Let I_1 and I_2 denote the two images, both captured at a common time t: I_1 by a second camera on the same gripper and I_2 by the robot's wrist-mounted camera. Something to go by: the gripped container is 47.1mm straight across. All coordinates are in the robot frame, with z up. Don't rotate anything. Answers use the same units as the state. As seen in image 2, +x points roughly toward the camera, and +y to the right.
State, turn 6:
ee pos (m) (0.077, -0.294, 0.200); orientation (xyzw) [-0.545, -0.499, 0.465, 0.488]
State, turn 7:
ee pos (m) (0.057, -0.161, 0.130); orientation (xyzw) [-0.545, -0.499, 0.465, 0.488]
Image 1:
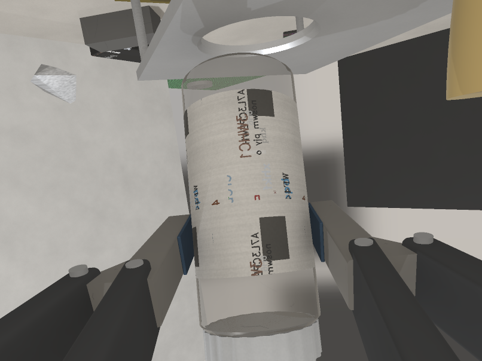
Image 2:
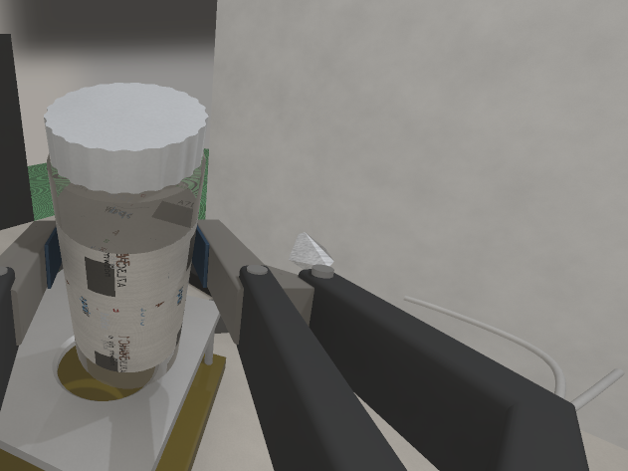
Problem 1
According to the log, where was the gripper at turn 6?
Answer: (0.077, -0.294, 0.200)
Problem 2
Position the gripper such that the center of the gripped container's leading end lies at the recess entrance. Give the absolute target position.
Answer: (0.047, -0.171, 0.112)
